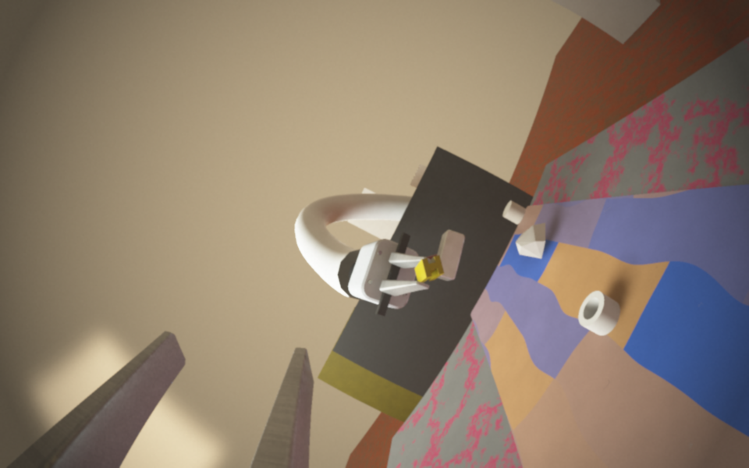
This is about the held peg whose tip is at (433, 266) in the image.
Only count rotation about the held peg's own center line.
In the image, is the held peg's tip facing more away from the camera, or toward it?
Toward
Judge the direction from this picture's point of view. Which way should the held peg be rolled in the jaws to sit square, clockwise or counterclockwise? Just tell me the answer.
Clockwise
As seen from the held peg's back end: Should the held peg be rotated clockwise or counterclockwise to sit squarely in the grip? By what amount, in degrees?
Counterclockwise, 31°
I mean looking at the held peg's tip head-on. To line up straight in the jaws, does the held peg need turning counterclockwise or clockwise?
Clockwise
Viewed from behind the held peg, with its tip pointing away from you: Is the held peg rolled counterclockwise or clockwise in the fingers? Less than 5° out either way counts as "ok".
Clockwise
